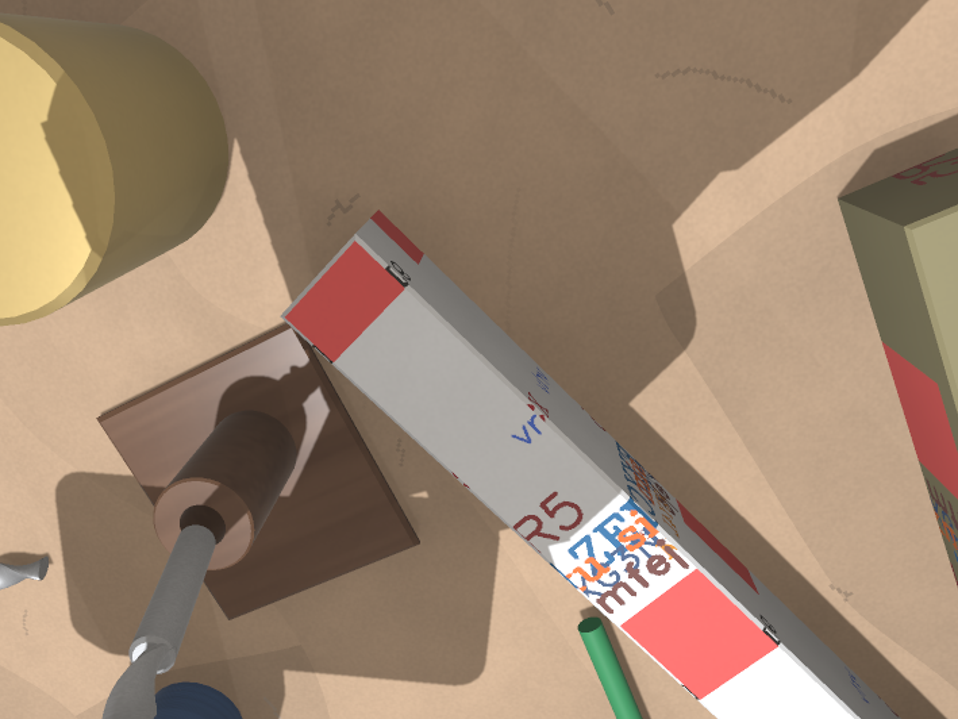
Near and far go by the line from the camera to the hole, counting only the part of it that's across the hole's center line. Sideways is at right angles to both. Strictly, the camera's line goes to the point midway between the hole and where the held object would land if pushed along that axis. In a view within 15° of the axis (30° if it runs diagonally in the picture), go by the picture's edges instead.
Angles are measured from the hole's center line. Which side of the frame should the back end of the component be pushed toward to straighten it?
Left

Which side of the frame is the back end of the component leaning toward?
Right

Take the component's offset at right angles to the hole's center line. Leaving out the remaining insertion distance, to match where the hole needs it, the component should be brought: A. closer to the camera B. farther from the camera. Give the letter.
A

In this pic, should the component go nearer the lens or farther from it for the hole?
Nearer

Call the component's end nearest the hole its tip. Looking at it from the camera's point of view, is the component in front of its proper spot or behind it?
behind

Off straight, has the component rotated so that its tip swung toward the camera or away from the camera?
Away from the camera

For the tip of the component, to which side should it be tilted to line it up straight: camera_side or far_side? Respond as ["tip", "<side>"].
["tip", "camera_side"]
